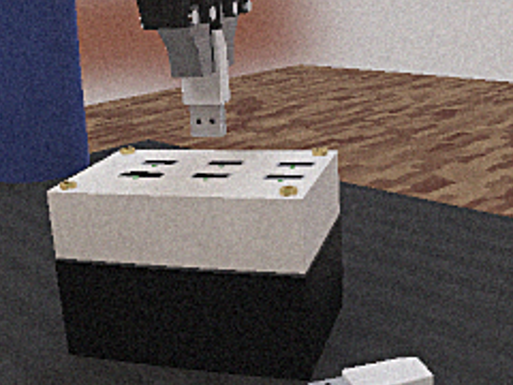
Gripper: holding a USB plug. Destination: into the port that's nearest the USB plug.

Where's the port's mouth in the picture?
(225, 163)
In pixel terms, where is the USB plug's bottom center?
(209, 135)
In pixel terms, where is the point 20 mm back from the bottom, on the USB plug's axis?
(204, 80)
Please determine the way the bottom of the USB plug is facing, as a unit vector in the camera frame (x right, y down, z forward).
[0.08, 0.98, 0.21]
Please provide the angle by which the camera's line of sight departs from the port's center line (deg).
76°
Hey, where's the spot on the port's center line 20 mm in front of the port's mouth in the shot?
(221, 109)
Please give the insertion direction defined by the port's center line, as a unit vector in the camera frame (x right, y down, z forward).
[0.08, 0.98, 0.21]
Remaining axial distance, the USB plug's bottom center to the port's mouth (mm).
11.2 mm
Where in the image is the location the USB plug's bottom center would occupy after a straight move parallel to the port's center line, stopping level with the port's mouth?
(211, 165)
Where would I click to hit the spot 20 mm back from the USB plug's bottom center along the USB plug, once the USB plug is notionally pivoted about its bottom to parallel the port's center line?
(204, 80)
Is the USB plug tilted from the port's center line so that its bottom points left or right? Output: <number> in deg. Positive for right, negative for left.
0
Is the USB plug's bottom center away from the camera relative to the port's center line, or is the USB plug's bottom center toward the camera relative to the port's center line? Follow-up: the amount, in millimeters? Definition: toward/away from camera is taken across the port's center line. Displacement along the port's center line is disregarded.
Hard to tell from this view: probably between 4.0 mm toward and 9.0 mm away. I'd look again from closer, or from another side.
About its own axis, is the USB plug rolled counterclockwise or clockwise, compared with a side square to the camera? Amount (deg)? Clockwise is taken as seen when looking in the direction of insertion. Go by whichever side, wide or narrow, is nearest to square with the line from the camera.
Can't tell exactly from this view: probably between 34° clockwise and 3° clockwise. I'd look again from closer, or from another side.
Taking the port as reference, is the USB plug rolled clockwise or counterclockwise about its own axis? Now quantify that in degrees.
Unclear from this view: somewhere between 25° clockwise and 6° counterclockwise. I'd look again from closer, or from another side.
